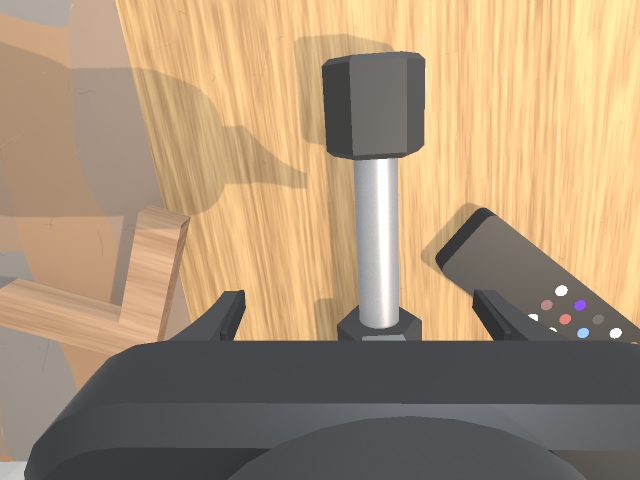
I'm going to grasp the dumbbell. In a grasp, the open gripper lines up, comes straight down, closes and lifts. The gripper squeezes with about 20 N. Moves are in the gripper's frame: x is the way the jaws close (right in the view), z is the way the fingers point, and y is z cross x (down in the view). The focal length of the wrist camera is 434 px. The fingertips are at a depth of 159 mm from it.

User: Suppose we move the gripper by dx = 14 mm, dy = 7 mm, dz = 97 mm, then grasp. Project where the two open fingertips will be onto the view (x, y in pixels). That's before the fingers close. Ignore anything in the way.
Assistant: (300, 235) and (443, 235)

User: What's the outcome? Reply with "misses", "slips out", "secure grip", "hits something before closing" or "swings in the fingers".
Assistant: secure grip

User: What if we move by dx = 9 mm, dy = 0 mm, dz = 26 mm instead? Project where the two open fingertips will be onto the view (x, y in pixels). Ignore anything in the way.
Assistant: (277, 271) and (475, 270)

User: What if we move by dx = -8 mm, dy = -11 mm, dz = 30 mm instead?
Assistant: (238, 244) and (434, 243)

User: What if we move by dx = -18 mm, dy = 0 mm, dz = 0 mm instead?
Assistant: (197, 299) and (423, 298)

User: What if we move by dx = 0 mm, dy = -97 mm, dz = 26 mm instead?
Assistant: (240, 19) and (476, 15)

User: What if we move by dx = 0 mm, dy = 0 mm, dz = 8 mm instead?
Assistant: (249, 289) and (466, 289)

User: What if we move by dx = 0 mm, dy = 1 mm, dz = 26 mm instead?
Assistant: (257, 273) and (452, 273)

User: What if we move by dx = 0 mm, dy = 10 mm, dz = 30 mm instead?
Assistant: (259, 289) and (449, 288)

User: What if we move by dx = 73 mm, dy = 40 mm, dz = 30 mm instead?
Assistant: (420, 347) and (604, 348)
